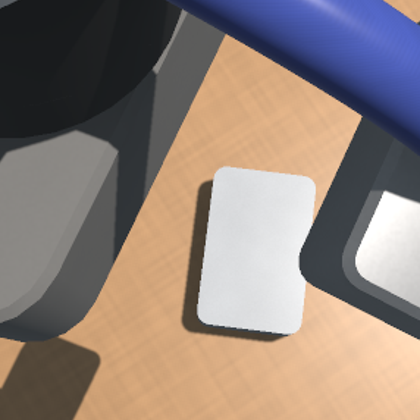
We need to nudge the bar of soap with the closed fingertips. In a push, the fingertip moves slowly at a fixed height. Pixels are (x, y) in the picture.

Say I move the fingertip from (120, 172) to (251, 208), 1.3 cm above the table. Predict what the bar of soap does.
It slides, and turns clockwise by about 25° (seen from above).

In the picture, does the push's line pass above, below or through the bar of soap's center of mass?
Above it

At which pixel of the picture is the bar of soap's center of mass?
(255, 252)
